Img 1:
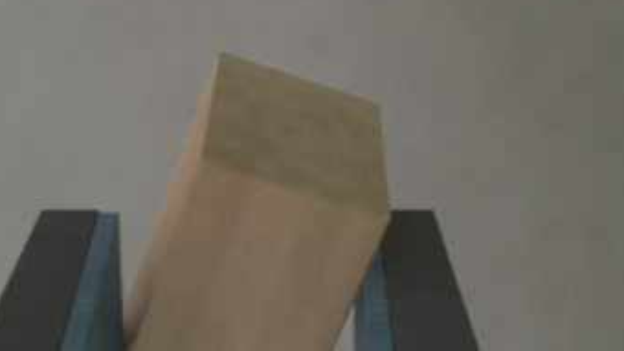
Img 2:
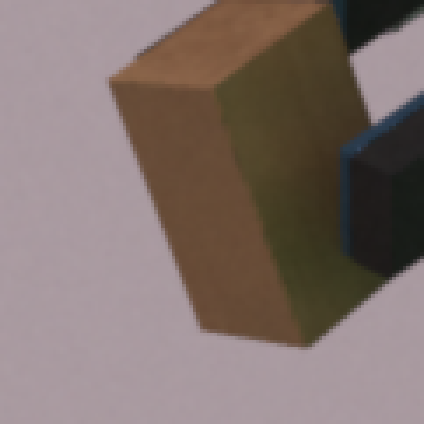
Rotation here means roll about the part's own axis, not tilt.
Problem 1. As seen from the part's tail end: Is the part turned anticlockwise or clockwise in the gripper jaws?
Clockwise
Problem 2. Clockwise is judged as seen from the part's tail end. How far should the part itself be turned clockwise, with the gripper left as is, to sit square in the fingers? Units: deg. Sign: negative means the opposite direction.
-19.5
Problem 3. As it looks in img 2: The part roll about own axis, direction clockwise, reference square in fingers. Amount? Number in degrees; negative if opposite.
-19.5
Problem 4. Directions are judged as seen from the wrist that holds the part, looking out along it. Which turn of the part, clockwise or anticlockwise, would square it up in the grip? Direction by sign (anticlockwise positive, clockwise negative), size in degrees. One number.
19.5
